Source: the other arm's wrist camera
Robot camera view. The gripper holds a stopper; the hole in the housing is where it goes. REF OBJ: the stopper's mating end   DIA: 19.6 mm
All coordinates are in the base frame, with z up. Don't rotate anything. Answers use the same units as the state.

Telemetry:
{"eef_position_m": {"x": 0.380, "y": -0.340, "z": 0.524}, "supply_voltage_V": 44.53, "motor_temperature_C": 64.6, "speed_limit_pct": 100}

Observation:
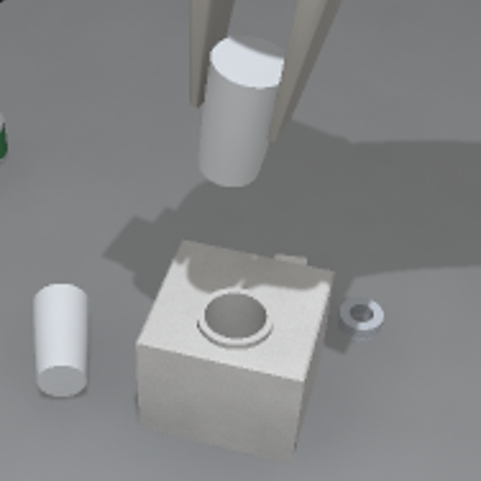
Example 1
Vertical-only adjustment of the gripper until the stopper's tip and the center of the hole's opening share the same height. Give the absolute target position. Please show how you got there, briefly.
Now at {"x": 0.380, "y": -0.340, "z": 0.524}
Move by {"x": 0.000, "y": 0.000, "z": -0.059}
x: 0.380 + 0.000 = 0.380
y: -0.340 + 0.000 = -0.340
z: 0.524 - 0.059 = 0.465
Answer: {"x": 0.380, "y": -0.340, "z": 0.465}
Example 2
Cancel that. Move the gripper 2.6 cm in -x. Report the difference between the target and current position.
{"x": -0.026, "y": 0.000, "z": 0.000}
